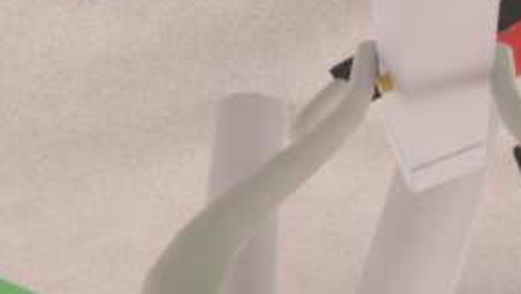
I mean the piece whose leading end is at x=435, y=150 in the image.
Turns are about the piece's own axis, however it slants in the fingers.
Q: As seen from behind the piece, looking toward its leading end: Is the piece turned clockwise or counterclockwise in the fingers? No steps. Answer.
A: counterclockwise
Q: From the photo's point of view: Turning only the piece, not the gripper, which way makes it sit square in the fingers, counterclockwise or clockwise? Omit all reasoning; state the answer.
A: clockwise
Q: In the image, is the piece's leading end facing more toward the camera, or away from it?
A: away
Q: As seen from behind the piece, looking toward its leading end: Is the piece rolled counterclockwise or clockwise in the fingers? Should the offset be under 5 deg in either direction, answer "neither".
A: counterclockwise
